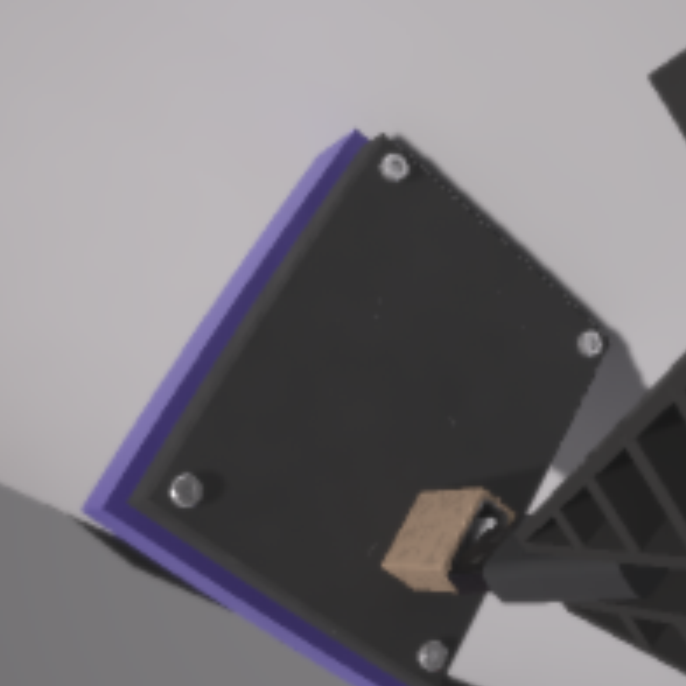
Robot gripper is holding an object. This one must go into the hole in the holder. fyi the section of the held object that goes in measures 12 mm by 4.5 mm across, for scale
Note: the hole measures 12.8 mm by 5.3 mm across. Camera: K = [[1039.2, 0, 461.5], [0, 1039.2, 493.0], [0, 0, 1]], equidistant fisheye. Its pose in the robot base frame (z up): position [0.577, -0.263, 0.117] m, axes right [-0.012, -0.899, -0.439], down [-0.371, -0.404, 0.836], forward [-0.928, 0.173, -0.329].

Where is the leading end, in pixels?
[473, 561]
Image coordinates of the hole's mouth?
[479, 540]
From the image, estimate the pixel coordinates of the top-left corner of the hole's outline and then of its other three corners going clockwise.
[485, 499], [507, 516], [474, 581], [451, 565]
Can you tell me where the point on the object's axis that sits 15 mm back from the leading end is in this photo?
[531, 556]
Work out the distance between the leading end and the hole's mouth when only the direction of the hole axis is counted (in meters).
0.0020 m
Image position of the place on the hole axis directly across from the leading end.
[486, 540]
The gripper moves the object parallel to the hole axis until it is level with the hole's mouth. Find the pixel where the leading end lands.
[466, 561]
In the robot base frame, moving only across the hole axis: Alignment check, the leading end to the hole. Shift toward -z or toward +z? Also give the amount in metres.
-z, 0.0043 m
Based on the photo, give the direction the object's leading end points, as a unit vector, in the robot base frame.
[-0.78, 0.62, 0.08]
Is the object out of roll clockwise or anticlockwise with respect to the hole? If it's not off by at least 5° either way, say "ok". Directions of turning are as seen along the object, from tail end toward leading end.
clockwise
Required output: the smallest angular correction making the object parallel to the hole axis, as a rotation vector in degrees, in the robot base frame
[-3, -4, 0]
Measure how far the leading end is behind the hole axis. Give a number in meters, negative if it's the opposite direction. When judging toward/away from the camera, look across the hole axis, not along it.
-0.0026
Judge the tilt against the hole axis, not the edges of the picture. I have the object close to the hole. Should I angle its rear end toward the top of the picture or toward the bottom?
Bottom
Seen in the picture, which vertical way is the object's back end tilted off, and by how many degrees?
Up, 3.8°
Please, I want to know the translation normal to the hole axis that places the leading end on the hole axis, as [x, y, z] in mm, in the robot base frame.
[-0.3, -0.3, -4.3]
